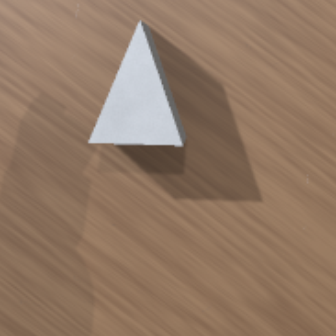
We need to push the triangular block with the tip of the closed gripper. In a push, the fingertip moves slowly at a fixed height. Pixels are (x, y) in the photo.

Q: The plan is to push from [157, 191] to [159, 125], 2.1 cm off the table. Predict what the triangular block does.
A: It slides, and turns counterclockwise by about 25° (seen from above).
